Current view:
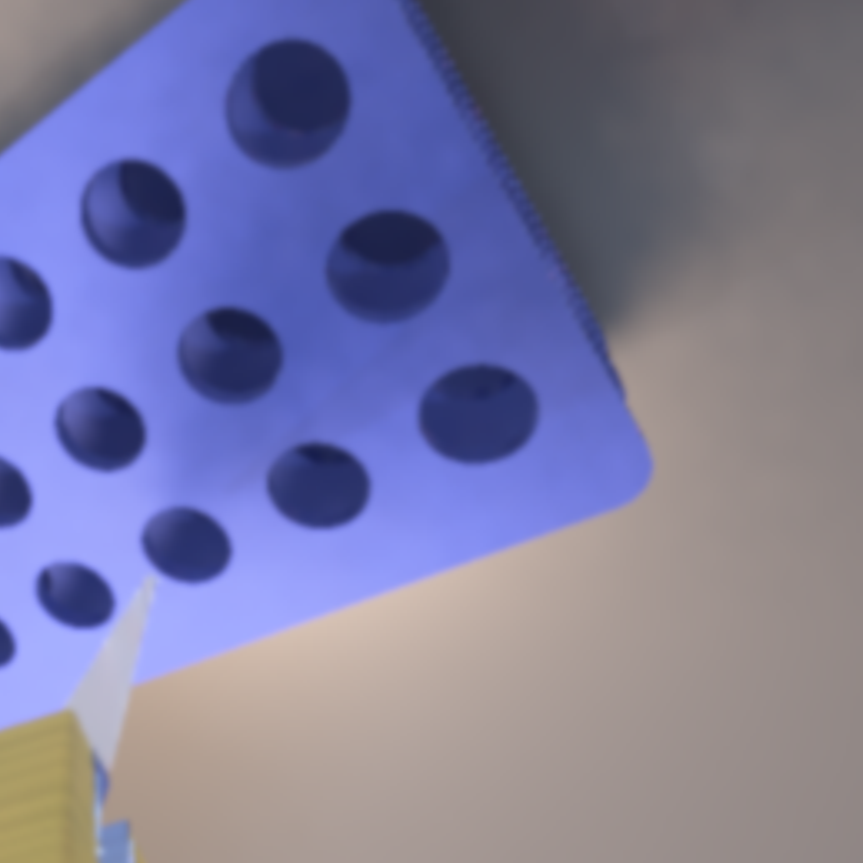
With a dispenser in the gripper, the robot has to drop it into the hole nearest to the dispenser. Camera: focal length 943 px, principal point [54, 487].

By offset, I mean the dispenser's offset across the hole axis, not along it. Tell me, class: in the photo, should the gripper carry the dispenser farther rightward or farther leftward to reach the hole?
It should carry it farther rightward.

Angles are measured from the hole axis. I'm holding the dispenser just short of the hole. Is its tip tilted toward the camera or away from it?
Toward the camera.

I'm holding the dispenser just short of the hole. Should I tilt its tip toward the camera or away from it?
Away from the camera.

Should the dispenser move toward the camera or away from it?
away
